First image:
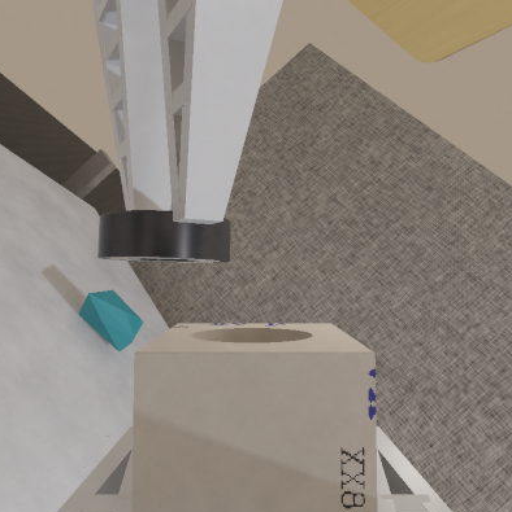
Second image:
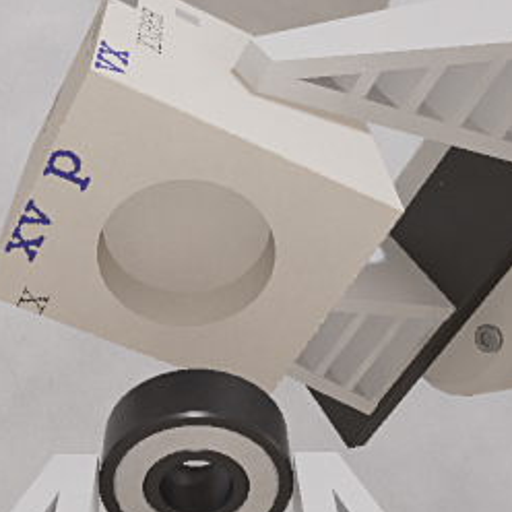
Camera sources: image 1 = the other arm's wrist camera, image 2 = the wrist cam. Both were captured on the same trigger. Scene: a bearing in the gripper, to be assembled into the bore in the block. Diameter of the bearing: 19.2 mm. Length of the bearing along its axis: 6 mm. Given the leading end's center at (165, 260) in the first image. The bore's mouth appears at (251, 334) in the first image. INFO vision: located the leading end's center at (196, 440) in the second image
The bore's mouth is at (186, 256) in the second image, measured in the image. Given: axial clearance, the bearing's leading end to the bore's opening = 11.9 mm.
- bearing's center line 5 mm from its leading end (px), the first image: (166, 226)
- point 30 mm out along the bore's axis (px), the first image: (251, 151)
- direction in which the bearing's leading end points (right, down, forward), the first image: [-0.02, 1.00, -0.08]
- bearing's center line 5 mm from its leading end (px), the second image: (196, 478)
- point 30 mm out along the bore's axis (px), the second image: (186, 485)
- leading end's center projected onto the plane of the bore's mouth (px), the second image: (195, 360)
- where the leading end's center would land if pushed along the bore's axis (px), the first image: (164, 340)
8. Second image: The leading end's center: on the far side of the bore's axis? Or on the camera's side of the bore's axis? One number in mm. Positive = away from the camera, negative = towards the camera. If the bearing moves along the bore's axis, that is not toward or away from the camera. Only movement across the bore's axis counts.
14.9
